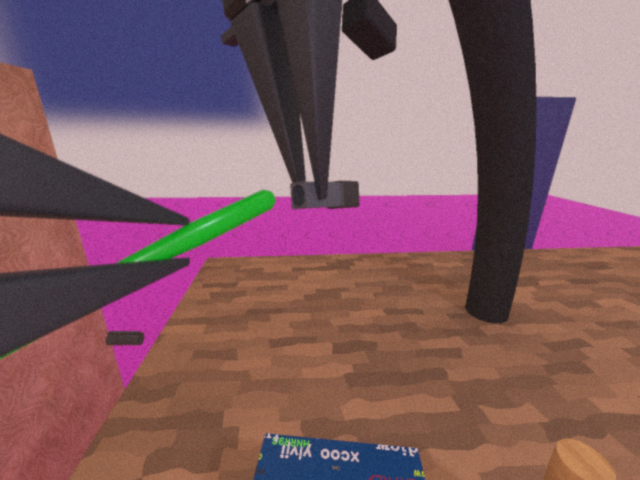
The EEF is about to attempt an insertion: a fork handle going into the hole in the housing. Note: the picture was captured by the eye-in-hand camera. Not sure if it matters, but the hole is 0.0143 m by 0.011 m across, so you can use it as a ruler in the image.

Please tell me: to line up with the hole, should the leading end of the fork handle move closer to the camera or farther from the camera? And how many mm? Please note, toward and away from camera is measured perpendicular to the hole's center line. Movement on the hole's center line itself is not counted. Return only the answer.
2 mm farther
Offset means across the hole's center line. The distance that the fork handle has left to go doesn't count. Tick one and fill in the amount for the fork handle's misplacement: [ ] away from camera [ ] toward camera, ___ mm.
Toward camera, 2 mm
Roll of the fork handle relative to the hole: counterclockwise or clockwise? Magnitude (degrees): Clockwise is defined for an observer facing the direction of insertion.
2° counterclockwise
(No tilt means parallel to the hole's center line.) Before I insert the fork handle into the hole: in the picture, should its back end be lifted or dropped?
Lifted
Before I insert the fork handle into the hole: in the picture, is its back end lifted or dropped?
Dropped
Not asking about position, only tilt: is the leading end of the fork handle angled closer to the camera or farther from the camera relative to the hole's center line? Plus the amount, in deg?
7° closer
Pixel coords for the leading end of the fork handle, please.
(272, 196)
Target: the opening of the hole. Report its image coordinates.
(298, 195)
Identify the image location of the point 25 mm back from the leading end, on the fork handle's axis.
(235, 214)
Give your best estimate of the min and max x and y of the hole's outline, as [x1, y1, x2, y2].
[292, 184, 304, 206]
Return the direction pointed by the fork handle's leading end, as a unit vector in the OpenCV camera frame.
[0.70, -0.46, 0.55]
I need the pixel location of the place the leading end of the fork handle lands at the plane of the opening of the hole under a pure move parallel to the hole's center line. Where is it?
(300, 196)
